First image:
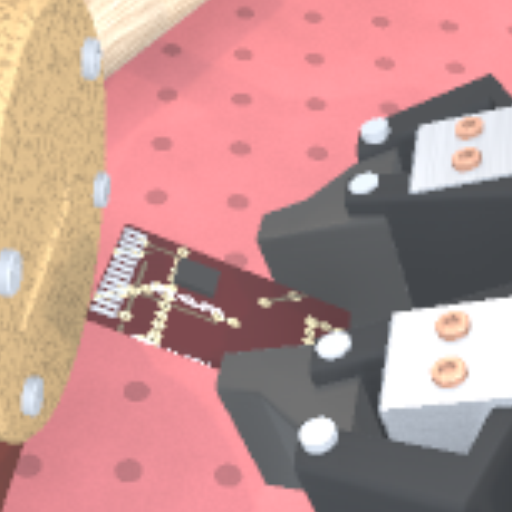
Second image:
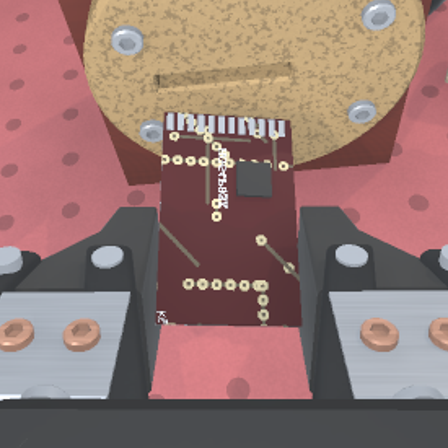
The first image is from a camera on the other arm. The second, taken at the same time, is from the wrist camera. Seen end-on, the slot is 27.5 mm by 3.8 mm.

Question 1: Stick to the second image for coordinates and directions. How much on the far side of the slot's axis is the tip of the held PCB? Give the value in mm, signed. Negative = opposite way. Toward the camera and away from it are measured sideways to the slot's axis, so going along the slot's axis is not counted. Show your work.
The second image: leading end at (227, 116), slot at (224, 77)
The first image: leading end at (106, 268), slot at (46, 250)
Let g be the gap along the axis, d the offset away from the second image's camera, and s the offset to the right in the second image
s ≈ 0.1 mm
In the second image it looks 7.7 mm out along the axis: 0.7 g + 0.72 d = 7.7
In the first image it looks 9.1 mm out along the axis: 0.97 g + 0.18 d + 0.18 s = 9.1
Solving: g = 9.0 mm, d = 1.9 mm
Final answer: 1.9

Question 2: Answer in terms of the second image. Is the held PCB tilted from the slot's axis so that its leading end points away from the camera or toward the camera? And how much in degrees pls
Toward, 15 degrees

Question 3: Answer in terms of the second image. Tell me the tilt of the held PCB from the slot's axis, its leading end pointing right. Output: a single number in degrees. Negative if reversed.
3

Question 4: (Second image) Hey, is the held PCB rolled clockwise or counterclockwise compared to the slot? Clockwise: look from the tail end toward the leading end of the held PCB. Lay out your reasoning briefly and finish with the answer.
Across its leading end, its midline runs from (163, 112) to (289, 121)
Matched to the slot, that would run from (164, 119) to (291, 114)
So it's rolled about 14° clockwise
Final answer: Clockwise

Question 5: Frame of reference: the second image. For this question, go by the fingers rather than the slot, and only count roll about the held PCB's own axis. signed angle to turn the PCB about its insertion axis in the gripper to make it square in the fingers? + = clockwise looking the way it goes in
-10°

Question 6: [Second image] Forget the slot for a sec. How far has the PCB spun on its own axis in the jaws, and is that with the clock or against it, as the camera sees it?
10 degrees with the clock
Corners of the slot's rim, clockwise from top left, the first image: (67, 179), (69, 198), (23, 327), (20, 309)
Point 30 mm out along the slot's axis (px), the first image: (244, 279)
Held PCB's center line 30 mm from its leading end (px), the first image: (288, 338)
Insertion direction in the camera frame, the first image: [-0.99, -0.15, 0.03]
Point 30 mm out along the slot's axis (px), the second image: (233, 200)
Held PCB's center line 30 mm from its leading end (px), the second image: (229, 268)
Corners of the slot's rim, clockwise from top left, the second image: (156, 77), (291, 64), (291, 78), (159, 90)
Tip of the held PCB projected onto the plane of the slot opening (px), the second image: (225, 84)
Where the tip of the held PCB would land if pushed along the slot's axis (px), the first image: (48, 259)

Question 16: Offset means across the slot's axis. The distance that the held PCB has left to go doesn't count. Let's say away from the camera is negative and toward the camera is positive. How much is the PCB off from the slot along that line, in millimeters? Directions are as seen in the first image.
-1.5 mm

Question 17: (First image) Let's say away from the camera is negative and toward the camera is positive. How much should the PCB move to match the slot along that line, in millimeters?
+1.5 mm
